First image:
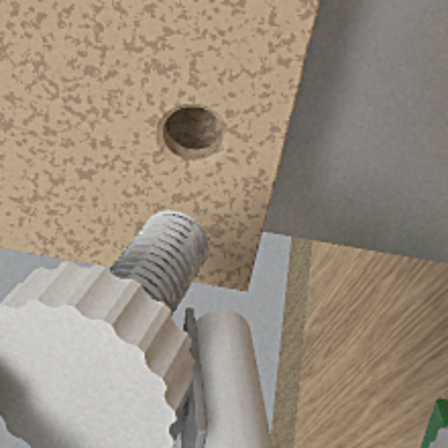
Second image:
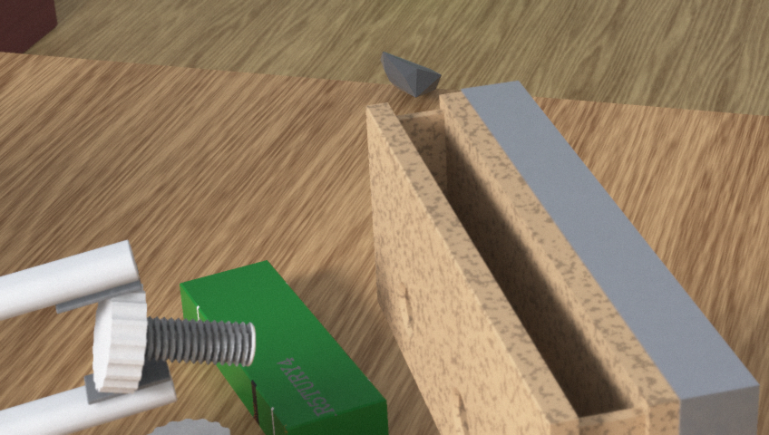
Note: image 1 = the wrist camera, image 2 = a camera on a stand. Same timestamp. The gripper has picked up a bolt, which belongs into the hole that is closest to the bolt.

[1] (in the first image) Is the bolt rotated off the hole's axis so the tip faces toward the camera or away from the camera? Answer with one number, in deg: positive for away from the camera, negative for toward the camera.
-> 0
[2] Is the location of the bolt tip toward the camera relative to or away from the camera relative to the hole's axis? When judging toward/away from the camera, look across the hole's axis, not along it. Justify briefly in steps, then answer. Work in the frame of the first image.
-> The first image: tip at [177, 239], hole at [192, 137]
The second image: tip at [250, 344], hole at [406, 310]
Let g be the gap along the axis, d the offset away from the first image's camera, and s the offset to the right in the first image
s ≈ 0.3 mm
In the first image it looks 17.1 mm out along the axis: 0.47 g + 0.88 d = 17.1
In the second image it looks 42.2 mm out along the axis: 0.98 g + 0.16 d + 0.1 s = 42.2
Solving: g = 43.7 mm, d = -3.9 mm
Answer: toward
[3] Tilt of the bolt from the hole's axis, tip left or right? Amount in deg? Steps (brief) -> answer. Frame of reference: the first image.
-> Tip at [177, 239]
30 mm back along its center line: [101, 349]
If it were straight, that would be at [156, 366]
The difference has a component of 58.0 px left
At about 7.38 px/mm, that's 58.0 / 7.38 = 7.9 mm
Its tail end leans asin(7.9 / 30) = 15° that way, so its tip points right
Answer: right, 15 deg
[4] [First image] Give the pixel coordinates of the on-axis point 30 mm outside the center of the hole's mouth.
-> [179, 213]
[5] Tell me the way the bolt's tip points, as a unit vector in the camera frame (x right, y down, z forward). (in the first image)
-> [0.40, -0.46, 0.79]
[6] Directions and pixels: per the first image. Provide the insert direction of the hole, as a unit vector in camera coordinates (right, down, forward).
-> [0.15, -0.53, 0.83]
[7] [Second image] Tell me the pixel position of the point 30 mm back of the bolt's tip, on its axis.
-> [138, 338]
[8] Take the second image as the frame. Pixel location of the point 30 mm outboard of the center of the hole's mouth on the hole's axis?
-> [298, 328]
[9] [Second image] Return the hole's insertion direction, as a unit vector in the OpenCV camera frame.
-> [0.97, -0.15, 0.18]
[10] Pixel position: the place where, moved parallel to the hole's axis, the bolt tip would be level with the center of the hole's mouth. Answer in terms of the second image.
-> [409, 317]
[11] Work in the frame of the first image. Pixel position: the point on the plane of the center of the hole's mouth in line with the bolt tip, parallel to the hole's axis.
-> [196, 122]
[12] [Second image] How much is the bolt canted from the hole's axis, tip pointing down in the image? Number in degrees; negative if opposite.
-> 13
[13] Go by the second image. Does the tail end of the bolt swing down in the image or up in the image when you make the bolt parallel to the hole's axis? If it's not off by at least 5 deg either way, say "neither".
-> down
